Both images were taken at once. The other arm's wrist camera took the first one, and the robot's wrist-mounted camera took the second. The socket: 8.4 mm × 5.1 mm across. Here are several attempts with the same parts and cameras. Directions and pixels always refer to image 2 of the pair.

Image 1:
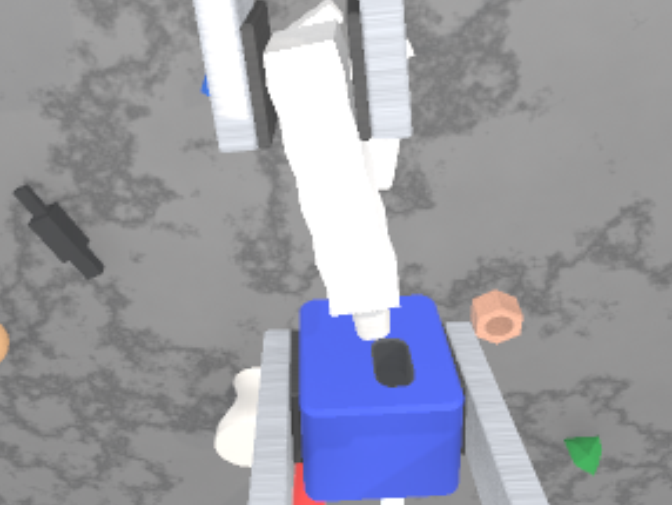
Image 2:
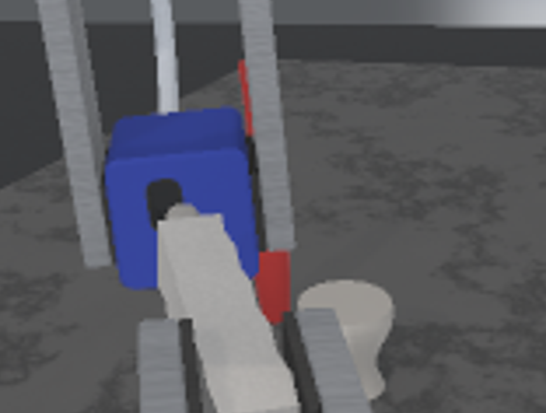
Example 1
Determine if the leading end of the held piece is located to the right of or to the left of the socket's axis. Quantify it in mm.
3 mm right
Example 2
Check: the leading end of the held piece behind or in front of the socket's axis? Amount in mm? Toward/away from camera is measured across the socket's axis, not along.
1 mm in front
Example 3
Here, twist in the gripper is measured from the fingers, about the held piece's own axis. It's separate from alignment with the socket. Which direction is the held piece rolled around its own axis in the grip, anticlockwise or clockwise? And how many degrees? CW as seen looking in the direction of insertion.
2 degrees clockwise
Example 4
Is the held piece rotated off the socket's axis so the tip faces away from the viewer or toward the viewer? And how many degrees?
1 degree away
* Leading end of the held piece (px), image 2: (181, 228)

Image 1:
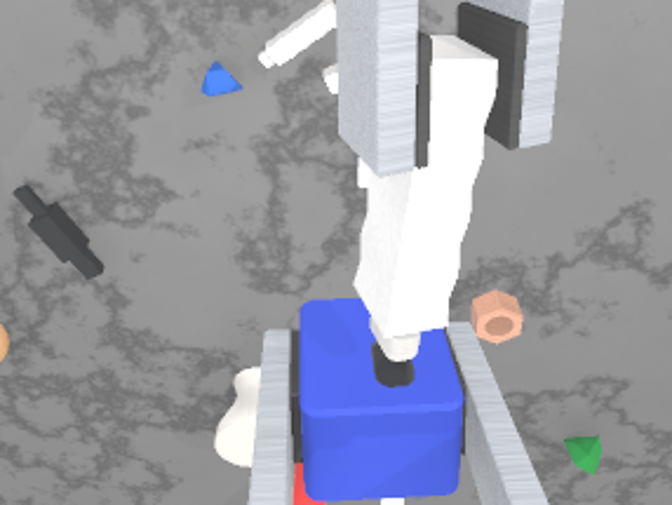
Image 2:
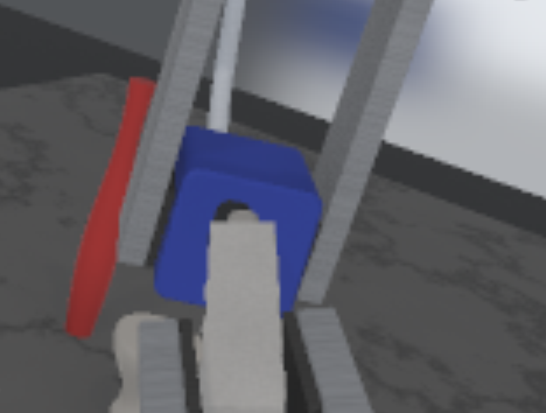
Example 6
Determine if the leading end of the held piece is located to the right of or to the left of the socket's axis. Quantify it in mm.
2 mm right
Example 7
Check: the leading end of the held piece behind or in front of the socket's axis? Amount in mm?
3 mm in front
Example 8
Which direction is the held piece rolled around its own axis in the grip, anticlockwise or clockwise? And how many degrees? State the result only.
0 degrees
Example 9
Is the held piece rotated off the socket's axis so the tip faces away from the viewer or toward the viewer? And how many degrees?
4 degrees away
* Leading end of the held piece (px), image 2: (243, 234)

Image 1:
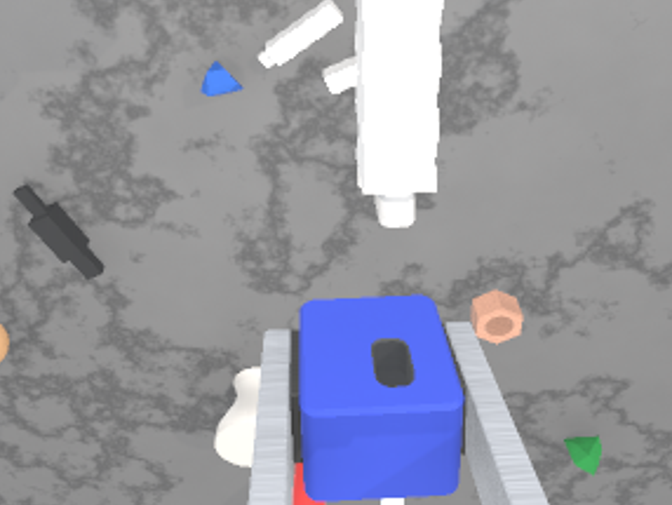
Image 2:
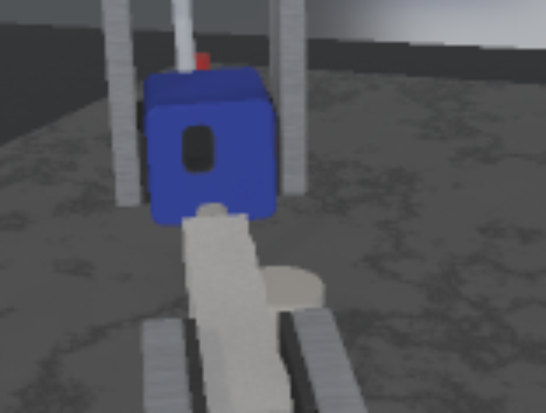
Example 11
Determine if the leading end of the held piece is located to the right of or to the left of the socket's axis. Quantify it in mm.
0 mm
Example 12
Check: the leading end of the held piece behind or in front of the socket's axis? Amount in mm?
0 mm
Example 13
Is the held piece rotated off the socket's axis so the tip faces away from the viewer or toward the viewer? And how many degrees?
0 degrees
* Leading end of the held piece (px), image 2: (212, 227)

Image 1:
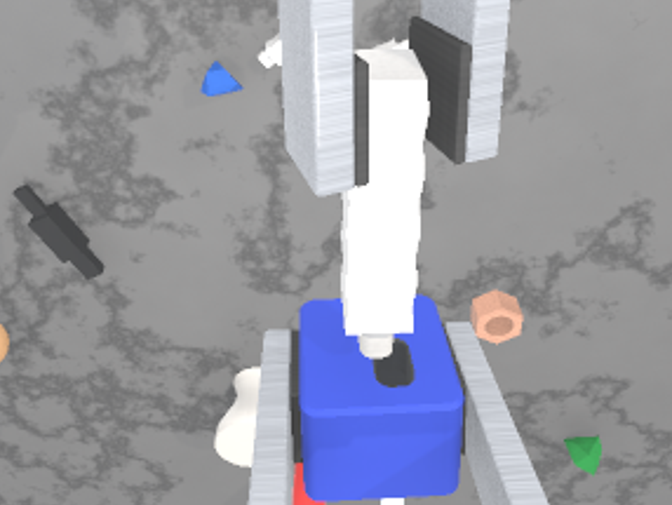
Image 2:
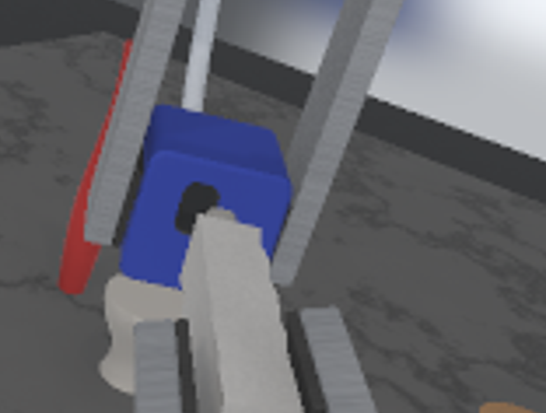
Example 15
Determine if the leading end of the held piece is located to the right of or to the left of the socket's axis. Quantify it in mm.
2 mm right
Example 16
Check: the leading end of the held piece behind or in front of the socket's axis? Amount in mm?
1 mm behind
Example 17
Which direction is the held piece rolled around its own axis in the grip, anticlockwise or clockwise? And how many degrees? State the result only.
18 degrees clockwise
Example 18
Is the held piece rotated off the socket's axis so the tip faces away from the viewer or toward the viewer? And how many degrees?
4 degrees away
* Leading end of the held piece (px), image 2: (216, 232)

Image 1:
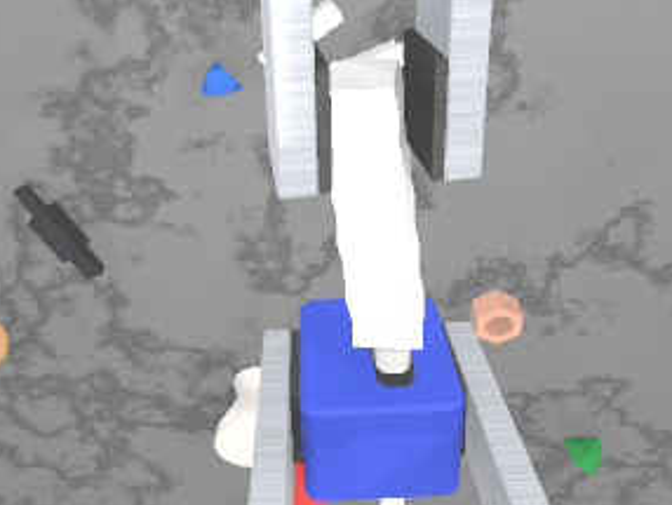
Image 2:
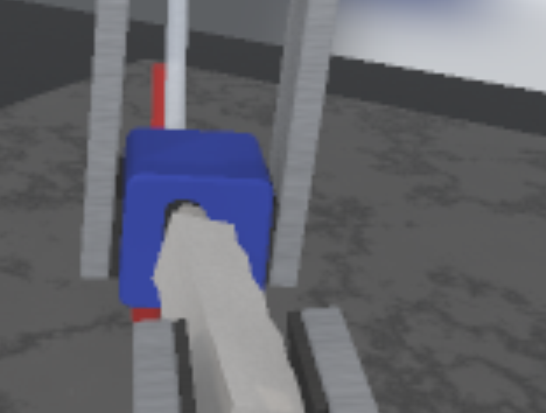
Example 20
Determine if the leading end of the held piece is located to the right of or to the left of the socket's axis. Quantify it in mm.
0 mm
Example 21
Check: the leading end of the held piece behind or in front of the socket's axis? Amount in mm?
2 mm in front
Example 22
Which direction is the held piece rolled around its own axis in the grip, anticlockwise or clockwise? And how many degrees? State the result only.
19 degrees clockwise
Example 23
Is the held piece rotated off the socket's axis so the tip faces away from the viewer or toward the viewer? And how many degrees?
0 degrees
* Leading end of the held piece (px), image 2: (185, 229)

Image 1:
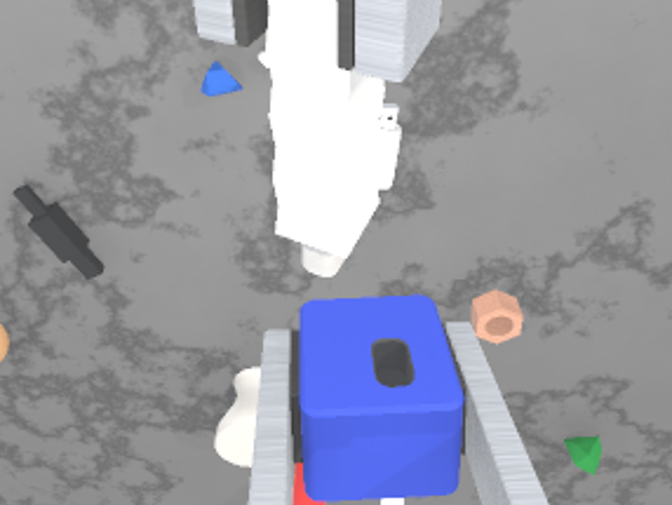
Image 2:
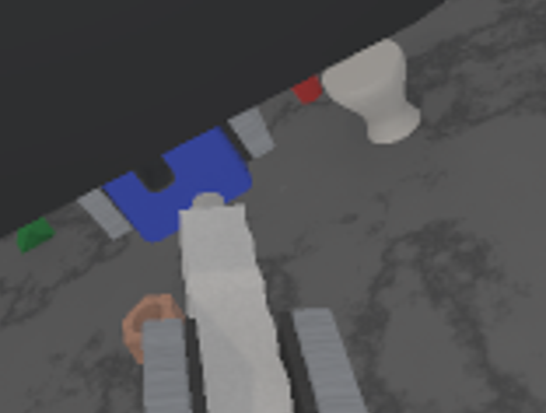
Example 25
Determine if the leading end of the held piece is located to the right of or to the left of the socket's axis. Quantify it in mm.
7 mm right
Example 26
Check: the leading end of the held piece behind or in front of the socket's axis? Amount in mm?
8 mm in front
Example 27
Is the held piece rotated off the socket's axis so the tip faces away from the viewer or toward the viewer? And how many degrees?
8 degrees away
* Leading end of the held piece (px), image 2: (208, 215)
